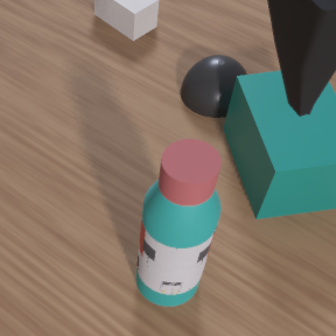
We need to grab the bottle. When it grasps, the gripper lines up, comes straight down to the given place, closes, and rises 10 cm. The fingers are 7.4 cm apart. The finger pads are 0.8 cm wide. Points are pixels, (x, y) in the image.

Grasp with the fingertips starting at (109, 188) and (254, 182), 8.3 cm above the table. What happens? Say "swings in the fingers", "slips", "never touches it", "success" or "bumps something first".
success
